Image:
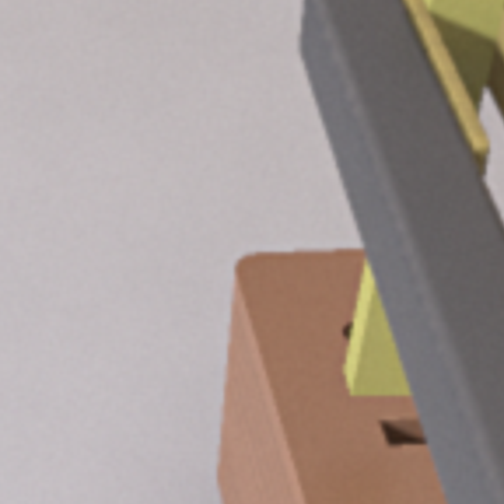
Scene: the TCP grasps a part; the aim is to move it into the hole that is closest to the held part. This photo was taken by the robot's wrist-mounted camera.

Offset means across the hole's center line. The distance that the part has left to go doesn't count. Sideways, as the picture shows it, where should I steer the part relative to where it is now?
Further right

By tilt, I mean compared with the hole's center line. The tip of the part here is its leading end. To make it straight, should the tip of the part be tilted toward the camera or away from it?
The tip should be tilted 7° toward the camera.

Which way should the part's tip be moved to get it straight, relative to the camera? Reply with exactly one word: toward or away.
toward

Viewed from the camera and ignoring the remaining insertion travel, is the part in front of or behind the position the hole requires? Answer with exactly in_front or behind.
in_front

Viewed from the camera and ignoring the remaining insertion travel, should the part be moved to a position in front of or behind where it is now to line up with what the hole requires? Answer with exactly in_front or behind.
behind

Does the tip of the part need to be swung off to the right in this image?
Yes.

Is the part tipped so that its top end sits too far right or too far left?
right
